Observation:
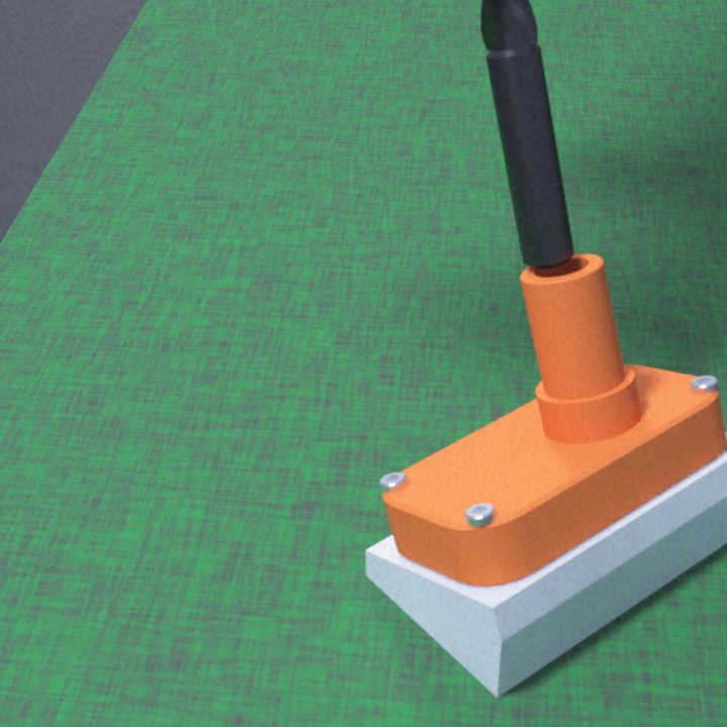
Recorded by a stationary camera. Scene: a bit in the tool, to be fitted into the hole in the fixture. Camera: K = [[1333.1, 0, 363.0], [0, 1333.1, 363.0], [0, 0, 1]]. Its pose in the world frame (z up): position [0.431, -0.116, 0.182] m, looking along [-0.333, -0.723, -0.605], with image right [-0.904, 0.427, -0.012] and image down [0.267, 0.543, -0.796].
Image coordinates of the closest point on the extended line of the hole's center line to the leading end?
(560, 263)
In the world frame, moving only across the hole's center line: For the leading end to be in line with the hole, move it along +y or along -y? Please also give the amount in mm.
4 mm +y
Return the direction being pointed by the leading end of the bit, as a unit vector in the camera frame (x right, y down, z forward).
[0.21, 0.91, 0.35]
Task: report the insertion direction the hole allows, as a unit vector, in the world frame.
[-0.08, 0.36, -0.93]
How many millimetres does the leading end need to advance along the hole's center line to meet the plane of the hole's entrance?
1 mm
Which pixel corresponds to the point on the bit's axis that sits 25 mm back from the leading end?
(530, 153)
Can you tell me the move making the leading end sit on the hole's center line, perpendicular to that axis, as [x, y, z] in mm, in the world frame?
[-0.6, 3.5, 1.4]
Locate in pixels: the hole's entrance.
(561, 267)
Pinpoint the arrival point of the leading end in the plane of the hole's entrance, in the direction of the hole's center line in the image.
(550, 265)
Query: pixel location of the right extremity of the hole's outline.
(588, 261)
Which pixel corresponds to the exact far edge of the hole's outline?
(559, 259)
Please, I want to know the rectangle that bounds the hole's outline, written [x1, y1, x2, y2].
[533, 257, 588, 277]
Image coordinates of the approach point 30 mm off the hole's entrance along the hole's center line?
(534, 136)
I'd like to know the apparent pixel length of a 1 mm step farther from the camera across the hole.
1.3
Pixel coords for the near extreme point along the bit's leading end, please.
(550, 268)
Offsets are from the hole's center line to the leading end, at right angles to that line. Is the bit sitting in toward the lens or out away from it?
out
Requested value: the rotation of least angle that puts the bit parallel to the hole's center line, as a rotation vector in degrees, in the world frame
[2, 1, 0]
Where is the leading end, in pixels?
(549, 261)
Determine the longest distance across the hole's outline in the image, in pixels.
56
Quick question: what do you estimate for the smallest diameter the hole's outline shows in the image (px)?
16
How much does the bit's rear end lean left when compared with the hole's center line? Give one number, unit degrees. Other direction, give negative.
-2
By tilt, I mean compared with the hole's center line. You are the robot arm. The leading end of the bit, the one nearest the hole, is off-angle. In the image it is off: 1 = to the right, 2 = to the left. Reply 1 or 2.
2
